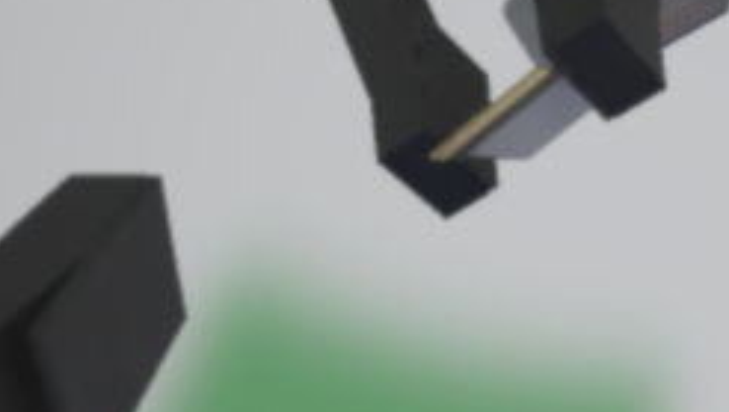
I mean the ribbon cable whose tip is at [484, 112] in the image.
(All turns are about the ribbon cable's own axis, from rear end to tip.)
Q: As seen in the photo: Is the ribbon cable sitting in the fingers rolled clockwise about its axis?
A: no
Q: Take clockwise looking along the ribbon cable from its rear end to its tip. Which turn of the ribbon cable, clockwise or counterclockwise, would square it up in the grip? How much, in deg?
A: 7° counterclockwise
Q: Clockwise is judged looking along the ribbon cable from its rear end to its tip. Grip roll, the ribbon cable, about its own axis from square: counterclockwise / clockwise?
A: clockwise
